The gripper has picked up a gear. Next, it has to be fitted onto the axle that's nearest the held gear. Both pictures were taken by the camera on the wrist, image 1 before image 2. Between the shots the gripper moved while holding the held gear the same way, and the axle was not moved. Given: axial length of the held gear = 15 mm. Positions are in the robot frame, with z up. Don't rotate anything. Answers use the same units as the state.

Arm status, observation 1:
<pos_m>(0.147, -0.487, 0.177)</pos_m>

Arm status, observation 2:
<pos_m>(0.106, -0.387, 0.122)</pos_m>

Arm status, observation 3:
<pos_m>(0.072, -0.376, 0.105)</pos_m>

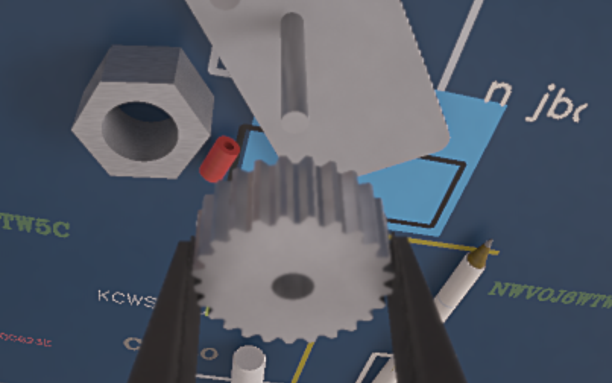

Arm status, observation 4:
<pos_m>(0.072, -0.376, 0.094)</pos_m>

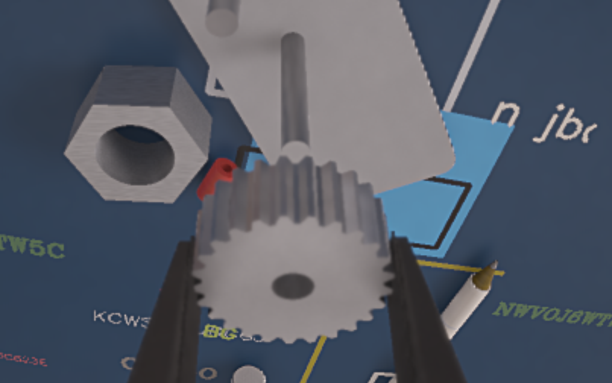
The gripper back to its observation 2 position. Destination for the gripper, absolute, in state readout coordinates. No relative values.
(0.106, -0.387, 0.122)
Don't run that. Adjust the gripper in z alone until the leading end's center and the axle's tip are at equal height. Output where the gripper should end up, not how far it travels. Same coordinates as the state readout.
(0.072, -0.376, 0.061)
